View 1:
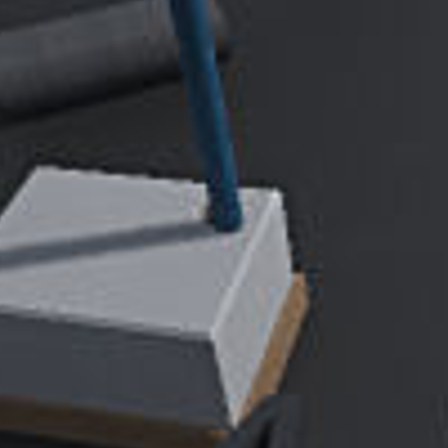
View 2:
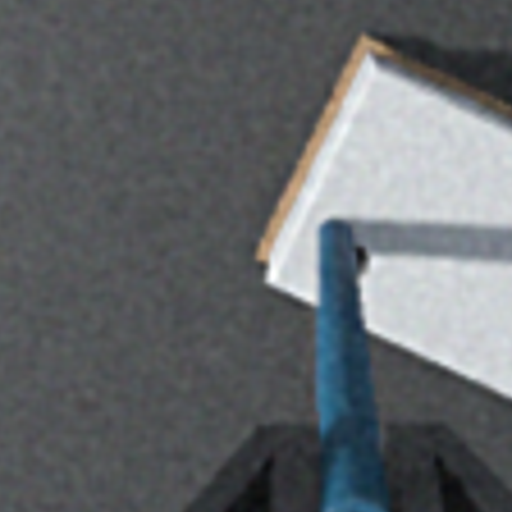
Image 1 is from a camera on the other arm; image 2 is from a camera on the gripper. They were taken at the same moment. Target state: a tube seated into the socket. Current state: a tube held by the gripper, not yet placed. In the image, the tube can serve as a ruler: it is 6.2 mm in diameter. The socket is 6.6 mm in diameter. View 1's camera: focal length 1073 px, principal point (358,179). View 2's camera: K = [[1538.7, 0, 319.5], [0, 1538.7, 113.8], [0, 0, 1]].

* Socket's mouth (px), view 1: (212,211)
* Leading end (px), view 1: (229,224)
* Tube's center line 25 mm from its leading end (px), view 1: (209,123)
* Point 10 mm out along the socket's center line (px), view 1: (204,173)
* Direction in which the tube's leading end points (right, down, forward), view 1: [0.07, 0.77, 0.63]
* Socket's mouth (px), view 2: (351,263)
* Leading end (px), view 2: (334,235)
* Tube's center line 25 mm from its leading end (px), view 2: (337,265)
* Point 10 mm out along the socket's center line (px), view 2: (353,275)
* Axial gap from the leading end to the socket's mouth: 0.1 mm
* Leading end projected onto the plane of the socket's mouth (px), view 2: (334,234)
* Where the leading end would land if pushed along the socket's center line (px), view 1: (229,224)
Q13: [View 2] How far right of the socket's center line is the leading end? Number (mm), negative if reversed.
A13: -2.9
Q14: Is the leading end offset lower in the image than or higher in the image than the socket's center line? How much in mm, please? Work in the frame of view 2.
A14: 5.0 mm higher
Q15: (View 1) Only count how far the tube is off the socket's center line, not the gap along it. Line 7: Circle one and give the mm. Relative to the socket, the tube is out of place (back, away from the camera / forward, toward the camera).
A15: Forward, toward the camera, 5.0 mm
